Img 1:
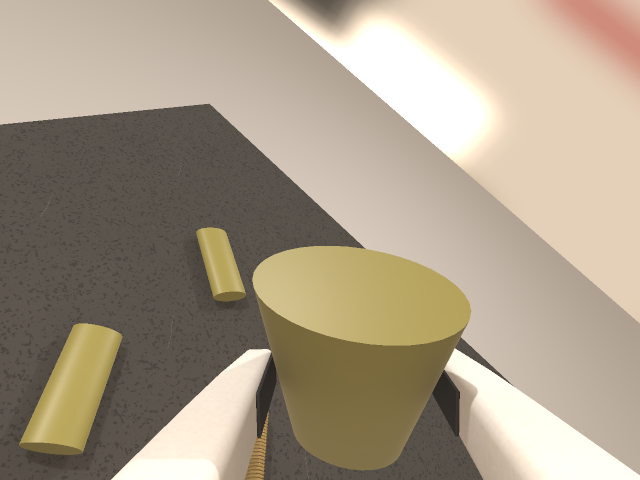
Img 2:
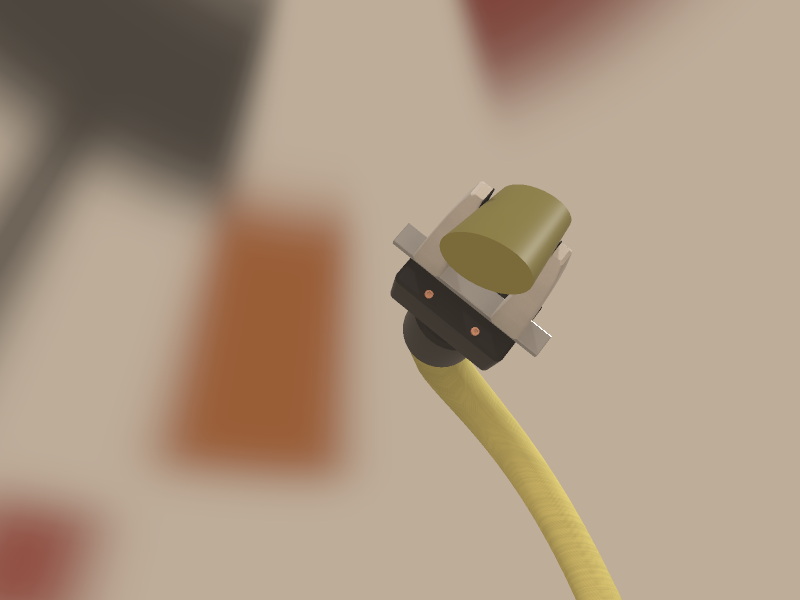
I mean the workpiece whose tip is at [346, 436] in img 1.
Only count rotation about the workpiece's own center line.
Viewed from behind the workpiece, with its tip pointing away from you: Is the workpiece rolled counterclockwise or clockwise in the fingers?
Clockwise
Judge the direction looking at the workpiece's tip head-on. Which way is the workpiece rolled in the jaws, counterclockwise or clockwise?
Counterclockwise
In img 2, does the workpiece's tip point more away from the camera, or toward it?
Toward
